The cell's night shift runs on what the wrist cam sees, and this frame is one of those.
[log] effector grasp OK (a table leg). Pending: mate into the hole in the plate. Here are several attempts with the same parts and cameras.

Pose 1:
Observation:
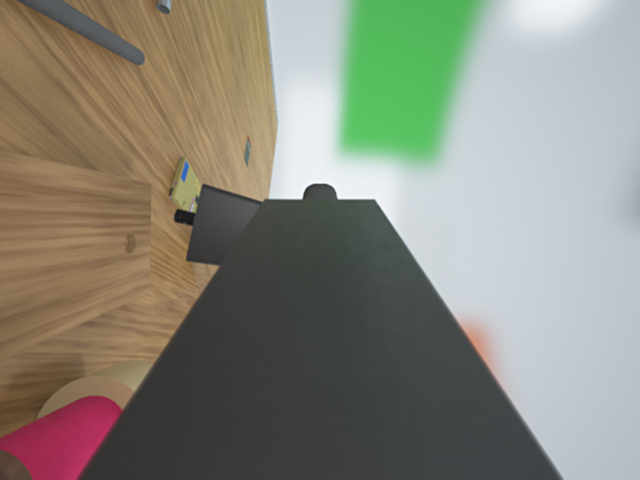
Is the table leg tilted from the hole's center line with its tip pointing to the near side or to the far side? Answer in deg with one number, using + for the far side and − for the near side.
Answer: -6
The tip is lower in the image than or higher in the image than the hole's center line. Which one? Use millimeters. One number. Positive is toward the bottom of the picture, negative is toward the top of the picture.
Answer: -11.6
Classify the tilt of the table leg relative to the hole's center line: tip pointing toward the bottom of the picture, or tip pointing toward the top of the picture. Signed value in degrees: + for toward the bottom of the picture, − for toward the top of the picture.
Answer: -9
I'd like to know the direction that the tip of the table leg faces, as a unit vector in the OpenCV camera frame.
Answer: [-0.96, -0.22, -0.15]

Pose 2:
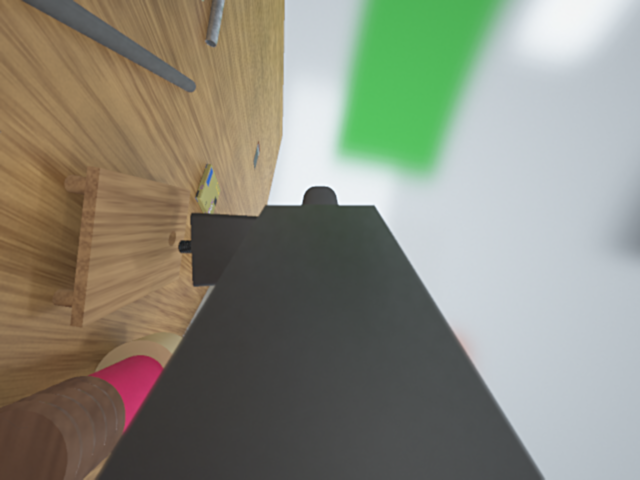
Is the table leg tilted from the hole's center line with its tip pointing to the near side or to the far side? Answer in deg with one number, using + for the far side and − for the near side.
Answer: 5
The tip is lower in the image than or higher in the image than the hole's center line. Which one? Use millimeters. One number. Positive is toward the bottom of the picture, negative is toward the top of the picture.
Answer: 2.9
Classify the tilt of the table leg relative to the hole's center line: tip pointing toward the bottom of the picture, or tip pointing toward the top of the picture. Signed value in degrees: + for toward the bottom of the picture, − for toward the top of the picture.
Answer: 9
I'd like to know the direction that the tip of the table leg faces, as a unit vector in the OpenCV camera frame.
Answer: [-1.00, 0.00, 0.00]

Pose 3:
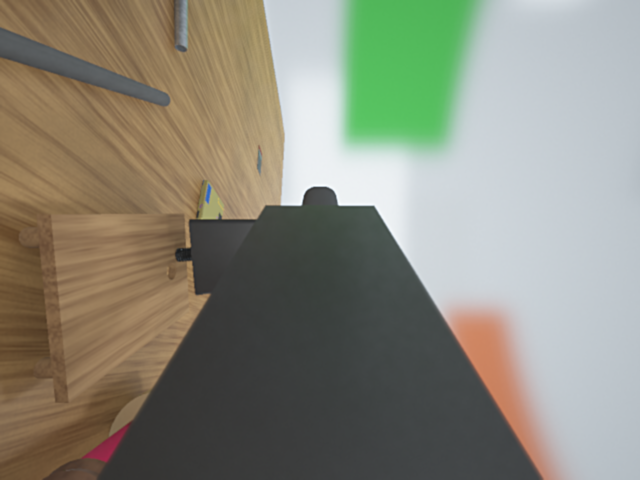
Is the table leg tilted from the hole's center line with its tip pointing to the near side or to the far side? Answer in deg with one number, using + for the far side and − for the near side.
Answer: -4
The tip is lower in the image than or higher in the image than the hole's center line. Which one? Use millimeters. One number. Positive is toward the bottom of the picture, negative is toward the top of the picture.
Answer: -6.5
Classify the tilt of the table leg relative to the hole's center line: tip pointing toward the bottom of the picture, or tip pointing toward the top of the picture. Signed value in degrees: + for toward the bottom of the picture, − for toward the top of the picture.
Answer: 4
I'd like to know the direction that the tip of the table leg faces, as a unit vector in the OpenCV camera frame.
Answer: [-1.00, 0.06, -0.07]

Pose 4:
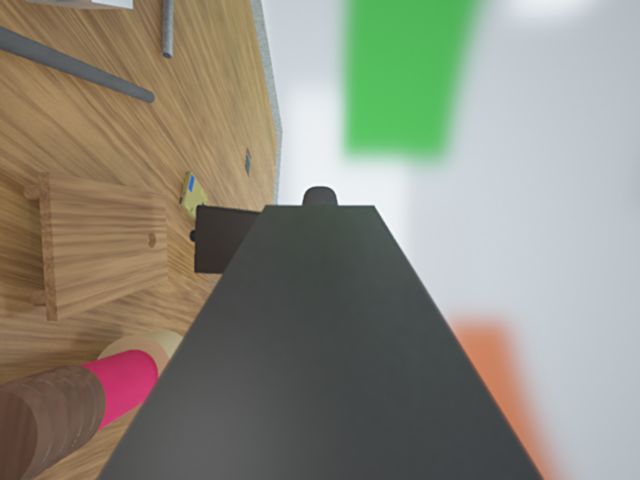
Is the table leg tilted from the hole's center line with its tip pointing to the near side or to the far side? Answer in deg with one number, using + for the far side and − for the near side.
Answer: 10
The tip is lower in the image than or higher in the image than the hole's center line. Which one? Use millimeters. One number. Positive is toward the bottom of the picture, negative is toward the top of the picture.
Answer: -2.1
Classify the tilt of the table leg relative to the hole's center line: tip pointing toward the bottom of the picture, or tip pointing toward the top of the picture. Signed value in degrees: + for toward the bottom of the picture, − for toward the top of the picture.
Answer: -5
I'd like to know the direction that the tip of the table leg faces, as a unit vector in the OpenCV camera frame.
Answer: [-0.98, -0.08, 0.18]

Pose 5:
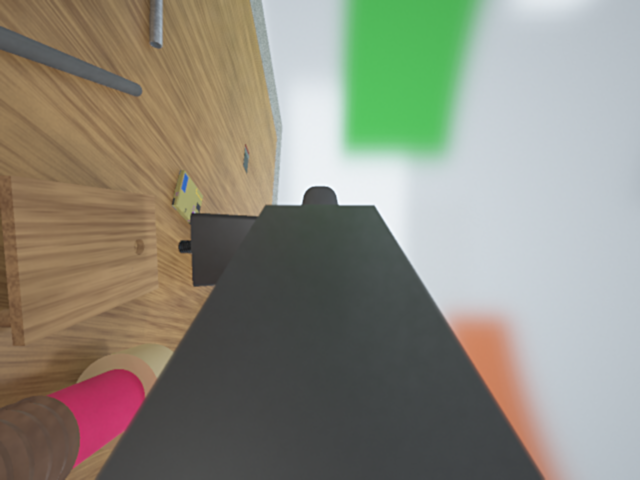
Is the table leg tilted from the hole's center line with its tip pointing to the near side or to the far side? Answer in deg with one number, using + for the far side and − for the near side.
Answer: 0
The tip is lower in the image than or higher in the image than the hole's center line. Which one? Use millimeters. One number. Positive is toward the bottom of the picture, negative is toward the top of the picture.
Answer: 0.0
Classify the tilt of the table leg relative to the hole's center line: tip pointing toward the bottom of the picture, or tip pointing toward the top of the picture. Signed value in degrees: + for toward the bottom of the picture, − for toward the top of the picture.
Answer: 0
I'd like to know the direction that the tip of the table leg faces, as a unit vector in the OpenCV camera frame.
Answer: [-1.00, 0.00, 0.00]

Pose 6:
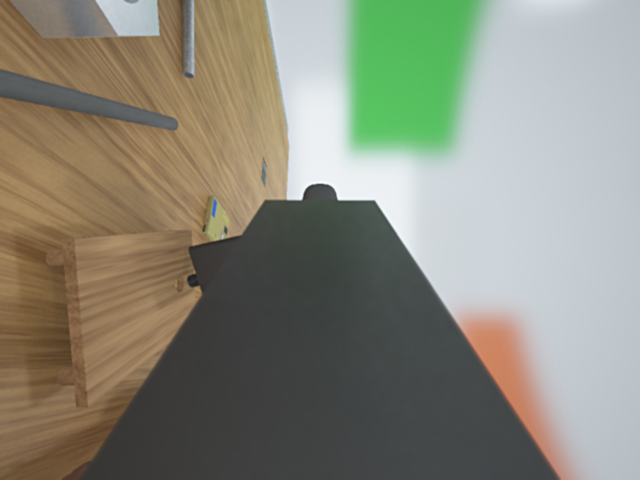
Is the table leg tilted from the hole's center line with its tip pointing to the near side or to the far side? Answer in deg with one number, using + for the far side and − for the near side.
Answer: 4
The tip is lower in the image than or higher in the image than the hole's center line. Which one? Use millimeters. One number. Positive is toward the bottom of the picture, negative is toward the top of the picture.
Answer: -1.0
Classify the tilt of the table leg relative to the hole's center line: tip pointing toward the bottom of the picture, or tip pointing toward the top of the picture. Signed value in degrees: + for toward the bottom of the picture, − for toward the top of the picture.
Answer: 14
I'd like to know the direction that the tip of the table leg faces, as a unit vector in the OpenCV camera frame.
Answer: [-0.96, 0.27, 0.06]

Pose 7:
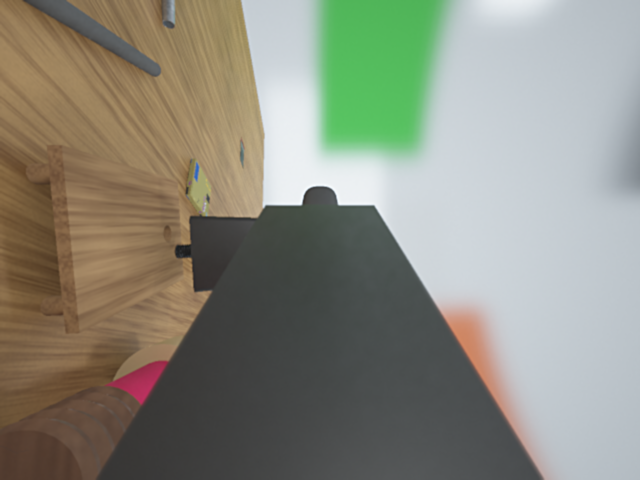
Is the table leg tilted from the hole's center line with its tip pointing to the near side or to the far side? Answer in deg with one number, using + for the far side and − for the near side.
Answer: 0
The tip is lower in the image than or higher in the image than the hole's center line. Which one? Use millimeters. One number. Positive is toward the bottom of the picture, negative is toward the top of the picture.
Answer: 7.4
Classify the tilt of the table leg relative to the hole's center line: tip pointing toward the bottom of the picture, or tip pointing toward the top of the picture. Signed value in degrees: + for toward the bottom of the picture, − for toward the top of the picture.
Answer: 0
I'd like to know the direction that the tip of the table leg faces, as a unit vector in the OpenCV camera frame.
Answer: [-1.00, 0.03, -0.07]

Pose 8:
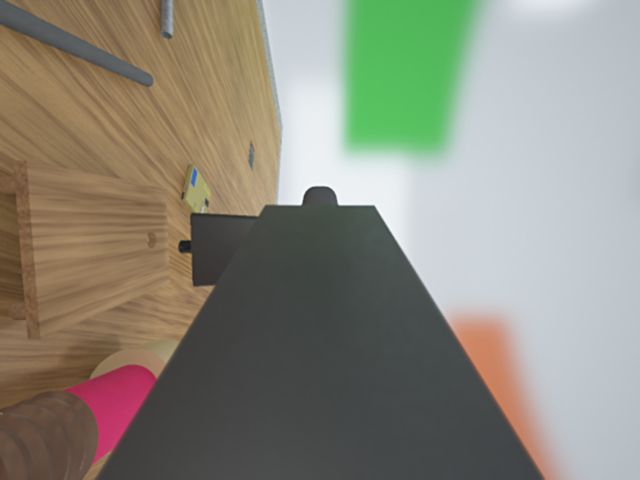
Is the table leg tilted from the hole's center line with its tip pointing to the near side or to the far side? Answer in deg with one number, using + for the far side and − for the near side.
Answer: 0
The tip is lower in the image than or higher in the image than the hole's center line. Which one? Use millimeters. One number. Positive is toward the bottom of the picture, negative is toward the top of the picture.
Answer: 2.9
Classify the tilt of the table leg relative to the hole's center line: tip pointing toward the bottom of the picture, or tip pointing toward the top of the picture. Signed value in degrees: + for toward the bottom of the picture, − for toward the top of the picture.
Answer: 0
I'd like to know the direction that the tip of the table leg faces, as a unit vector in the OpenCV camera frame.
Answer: [-1.00, 0.00, 0.00]
